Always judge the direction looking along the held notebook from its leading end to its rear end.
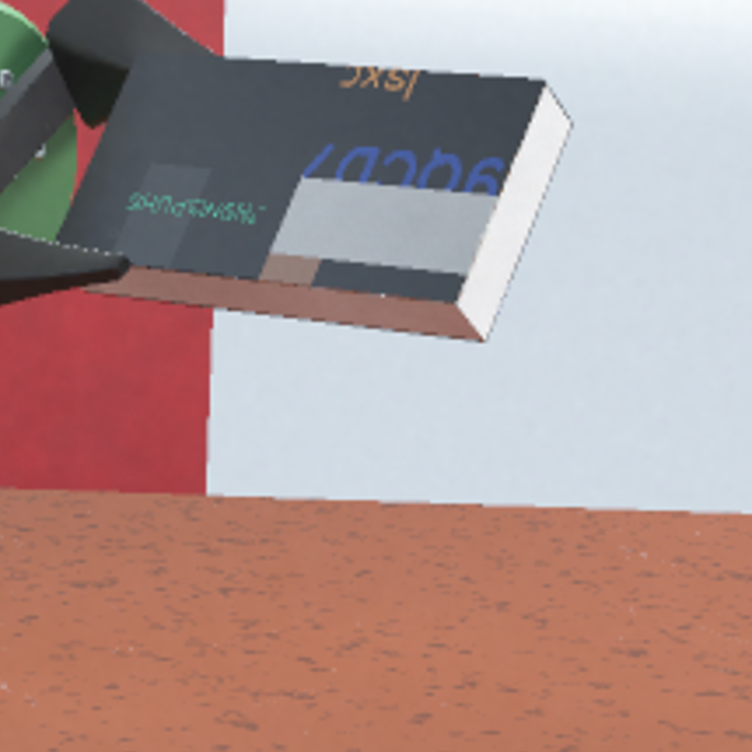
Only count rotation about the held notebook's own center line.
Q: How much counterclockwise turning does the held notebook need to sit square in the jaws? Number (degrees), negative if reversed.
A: -19
